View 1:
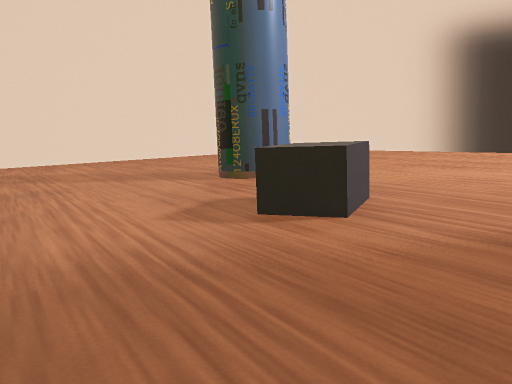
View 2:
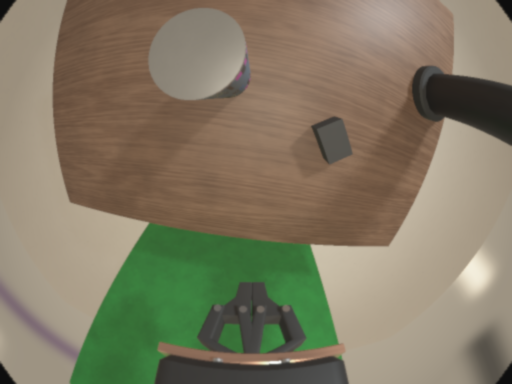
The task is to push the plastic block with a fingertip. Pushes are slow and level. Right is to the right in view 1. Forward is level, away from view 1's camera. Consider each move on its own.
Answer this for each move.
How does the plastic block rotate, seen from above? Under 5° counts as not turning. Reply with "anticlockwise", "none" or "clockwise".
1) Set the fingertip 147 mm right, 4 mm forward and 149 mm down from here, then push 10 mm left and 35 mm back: clockwise
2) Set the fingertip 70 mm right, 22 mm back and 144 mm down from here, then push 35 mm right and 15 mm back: anticlockwise
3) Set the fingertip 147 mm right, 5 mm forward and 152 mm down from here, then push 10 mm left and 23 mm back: clockwise
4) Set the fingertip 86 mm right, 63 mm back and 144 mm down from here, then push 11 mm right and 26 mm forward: clockwise
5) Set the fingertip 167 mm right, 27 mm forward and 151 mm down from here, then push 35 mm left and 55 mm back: clockwise
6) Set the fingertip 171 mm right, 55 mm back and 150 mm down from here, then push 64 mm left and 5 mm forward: clockwise
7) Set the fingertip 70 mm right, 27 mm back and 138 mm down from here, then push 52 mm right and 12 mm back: anticlockwise
